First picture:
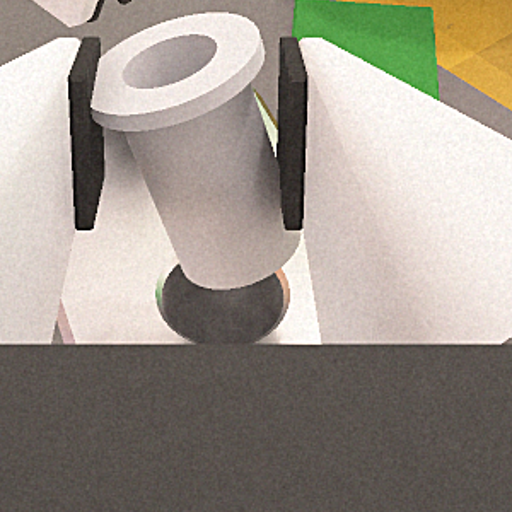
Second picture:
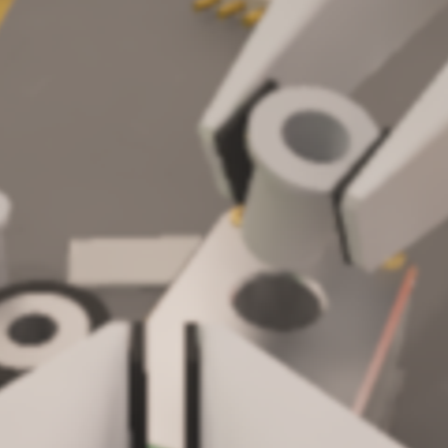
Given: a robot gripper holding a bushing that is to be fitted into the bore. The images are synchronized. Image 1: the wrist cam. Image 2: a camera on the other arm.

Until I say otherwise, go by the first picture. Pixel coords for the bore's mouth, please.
(222, 291)
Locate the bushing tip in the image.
(240, 246)
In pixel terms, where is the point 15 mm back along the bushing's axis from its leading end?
(200, 142)
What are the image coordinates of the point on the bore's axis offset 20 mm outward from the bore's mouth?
(224, 181)
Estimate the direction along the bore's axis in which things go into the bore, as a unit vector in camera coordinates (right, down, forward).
[0.00, 0.73, 0.68]
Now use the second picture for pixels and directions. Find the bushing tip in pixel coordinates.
(283, 233)
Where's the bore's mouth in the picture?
(277, 299)
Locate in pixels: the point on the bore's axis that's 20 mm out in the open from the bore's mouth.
(286, 202)
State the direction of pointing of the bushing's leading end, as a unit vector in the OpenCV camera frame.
[-0.09, 0.41, 0.91]
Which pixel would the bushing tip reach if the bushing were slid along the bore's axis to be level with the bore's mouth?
(278, 288)
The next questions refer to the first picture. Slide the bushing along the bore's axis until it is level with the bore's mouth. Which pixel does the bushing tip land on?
(238, 307)
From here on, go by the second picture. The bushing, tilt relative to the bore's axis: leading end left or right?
left
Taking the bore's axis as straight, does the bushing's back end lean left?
no
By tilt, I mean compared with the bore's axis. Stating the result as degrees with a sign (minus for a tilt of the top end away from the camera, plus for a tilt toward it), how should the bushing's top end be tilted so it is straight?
-20°
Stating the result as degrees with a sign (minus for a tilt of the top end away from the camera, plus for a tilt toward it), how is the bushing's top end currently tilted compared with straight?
+20°
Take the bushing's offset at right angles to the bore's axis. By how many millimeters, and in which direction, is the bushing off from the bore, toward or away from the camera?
3.1 mm away from the camera
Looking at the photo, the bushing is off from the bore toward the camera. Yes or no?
No
